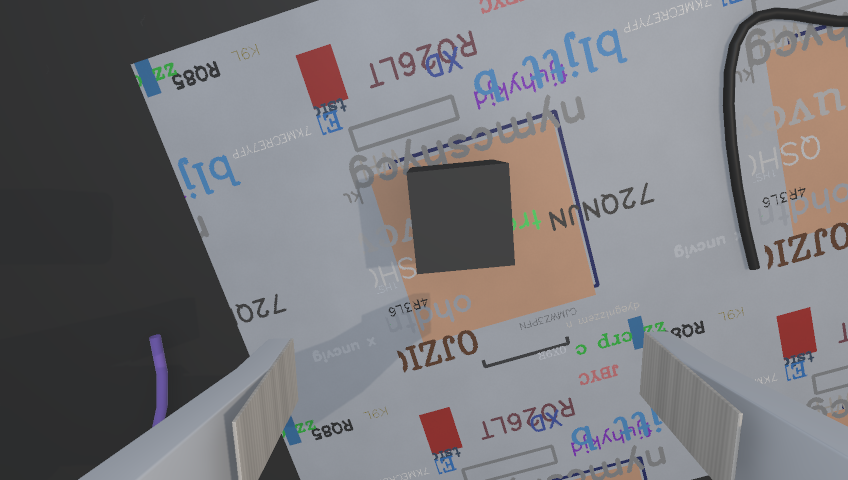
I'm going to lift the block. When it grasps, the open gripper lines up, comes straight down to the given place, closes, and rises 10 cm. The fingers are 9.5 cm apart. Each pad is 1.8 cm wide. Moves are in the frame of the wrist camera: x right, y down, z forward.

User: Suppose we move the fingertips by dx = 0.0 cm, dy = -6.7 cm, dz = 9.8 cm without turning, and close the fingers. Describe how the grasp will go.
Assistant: It's held firmly, and lifts cleanly.
